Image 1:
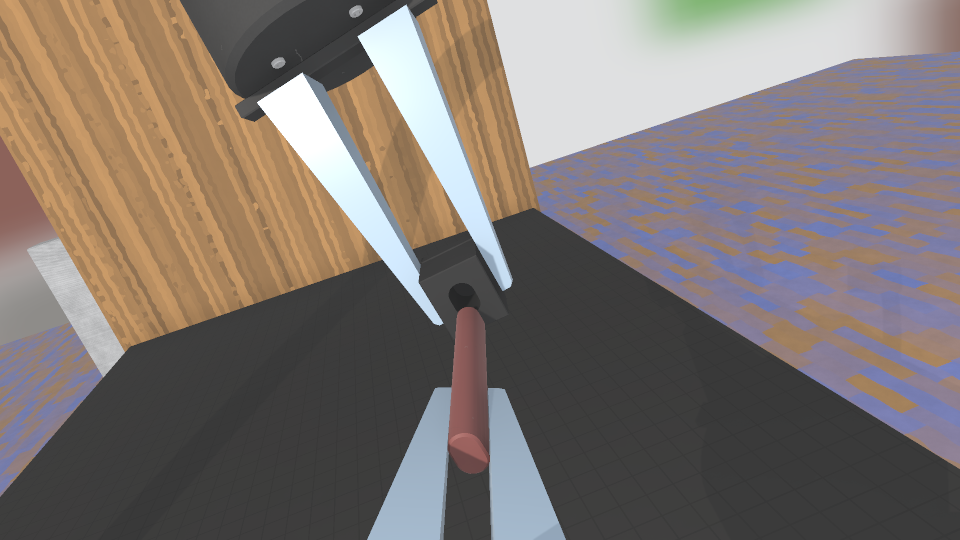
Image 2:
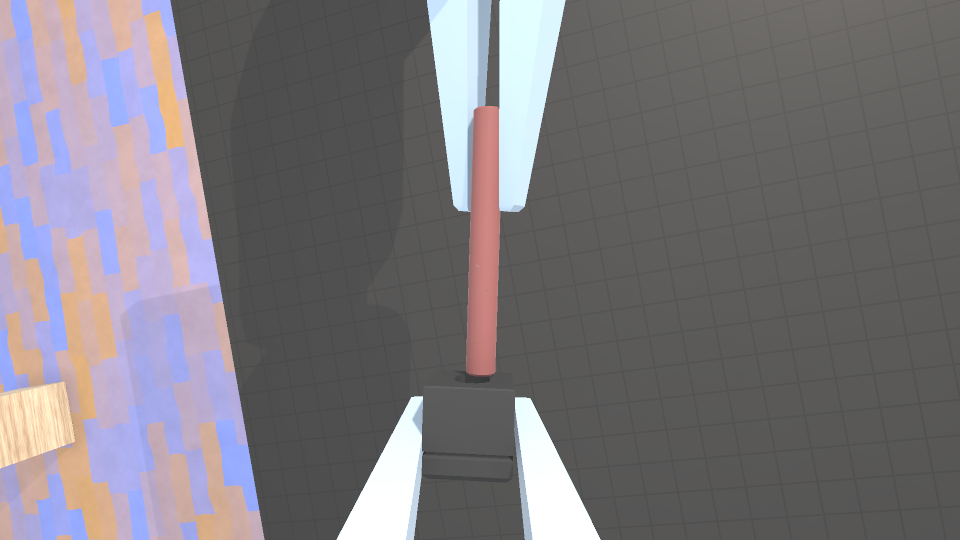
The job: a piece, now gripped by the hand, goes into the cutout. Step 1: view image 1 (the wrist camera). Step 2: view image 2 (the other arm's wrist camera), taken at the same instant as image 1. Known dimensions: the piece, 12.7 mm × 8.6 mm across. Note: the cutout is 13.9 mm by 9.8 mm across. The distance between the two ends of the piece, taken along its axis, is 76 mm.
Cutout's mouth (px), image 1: (464, 299)
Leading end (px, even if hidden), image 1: (471, 321)
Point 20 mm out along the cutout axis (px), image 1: (465, 326)
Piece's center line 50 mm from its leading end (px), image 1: (469, 395)
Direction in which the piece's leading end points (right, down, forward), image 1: [0.00, -0.34, 0.94]
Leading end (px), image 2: (480, 372)
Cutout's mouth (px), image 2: (472, 378)
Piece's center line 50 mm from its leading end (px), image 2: (485, 202)
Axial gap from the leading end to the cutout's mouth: 0.06 cm
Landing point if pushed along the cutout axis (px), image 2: (480, 374)
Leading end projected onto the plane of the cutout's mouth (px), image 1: (471, 320)

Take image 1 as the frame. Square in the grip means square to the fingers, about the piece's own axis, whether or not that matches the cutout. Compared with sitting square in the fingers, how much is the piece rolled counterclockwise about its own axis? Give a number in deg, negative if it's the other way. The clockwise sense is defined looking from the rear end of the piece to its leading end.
29

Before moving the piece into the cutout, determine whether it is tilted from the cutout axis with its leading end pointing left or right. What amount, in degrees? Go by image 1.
Right, 2°

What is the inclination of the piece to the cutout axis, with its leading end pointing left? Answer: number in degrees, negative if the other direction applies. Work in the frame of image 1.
-2

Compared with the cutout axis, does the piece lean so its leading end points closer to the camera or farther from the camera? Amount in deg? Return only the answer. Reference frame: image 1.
Farther, 4°

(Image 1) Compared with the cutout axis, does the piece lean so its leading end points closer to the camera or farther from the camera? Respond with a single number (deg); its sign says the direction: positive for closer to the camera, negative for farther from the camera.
-4

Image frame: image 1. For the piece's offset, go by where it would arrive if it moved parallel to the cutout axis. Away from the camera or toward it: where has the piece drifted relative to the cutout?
Away from it
